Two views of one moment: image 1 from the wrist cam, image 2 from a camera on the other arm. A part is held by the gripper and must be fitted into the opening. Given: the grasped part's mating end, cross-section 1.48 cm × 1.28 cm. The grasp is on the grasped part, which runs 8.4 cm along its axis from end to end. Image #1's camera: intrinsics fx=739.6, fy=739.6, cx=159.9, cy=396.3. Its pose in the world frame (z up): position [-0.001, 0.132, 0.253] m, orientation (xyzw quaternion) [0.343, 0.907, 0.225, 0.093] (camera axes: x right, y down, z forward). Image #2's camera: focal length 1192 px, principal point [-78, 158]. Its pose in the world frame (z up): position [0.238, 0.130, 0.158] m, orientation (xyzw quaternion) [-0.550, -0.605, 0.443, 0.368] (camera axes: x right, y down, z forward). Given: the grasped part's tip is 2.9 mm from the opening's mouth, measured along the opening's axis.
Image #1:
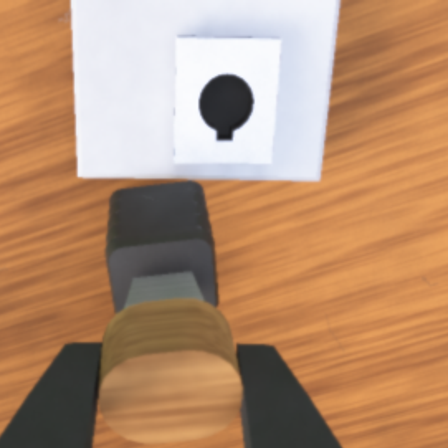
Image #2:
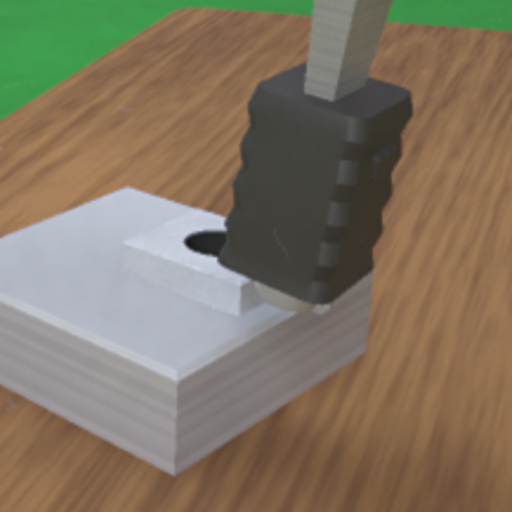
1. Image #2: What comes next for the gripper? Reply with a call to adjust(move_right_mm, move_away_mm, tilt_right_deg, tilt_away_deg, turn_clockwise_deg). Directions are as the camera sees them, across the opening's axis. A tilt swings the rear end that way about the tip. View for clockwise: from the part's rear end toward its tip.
adjust(-13.8, 29.0, -7, 2, 7)
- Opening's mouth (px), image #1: [226, 103]
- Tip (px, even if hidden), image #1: [159, 215]
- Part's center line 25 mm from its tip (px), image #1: [161, 254]
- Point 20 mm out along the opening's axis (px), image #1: [231, 114]
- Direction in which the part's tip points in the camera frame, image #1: [-0.03, -0.58, 0.81]
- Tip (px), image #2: [288, 297]
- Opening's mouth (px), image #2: [217, 243]
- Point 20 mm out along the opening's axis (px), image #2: [221, 153]
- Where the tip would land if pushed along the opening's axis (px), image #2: [287, 311]
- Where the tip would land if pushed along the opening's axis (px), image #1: [159, 212]
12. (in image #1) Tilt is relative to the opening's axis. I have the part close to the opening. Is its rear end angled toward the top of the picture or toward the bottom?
Bottom
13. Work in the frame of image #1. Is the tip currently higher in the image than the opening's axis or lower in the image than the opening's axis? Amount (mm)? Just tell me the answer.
27 mm lower
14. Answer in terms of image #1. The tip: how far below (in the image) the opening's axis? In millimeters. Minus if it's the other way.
27
